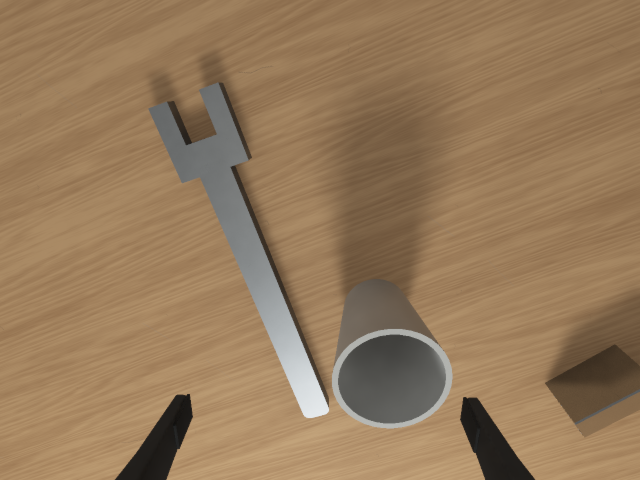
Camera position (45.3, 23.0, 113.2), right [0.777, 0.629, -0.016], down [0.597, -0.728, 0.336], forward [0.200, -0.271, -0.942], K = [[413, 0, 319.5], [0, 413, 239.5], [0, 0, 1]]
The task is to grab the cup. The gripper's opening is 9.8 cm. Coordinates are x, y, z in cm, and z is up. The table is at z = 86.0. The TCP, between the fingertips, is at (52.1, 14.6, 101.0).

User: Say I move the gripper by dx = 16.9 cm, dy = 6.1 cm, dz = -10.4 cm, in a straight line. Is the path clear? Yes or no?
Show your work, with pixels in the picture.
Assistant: Path of the gripper's tip: (325, 406) to (590, 367)
Height above the table: 15.0 cm to 4.6 cm
After 14.0 cm, a finger hits the cup at (444, 367).
Answer: No

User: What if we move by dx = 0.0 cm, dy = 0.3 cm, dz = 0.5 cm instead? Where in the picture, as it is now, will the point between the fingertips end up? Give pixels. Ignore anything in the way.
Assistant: (331, 412)

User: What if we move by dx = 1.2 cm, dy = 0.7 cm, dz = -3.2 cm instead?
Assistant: (357, 359)

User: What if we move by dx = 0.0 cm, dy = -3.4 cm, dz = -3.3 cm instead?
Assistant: (279, 401)

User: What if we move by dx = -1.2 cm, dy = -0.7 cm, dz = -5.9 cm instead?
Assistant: (299, 319)

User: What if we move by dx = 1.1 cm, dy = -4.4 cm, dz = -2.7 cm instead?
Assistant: (283, 436)

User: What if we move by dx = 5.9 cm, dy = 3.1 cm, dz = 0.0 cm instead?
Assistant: (502, 436)

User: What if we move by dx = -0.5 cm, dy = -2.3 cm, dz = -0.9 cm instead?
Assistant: (279, 420)

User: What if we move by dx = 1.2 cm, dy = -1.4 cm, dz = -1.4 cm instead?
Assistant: (327, 419)
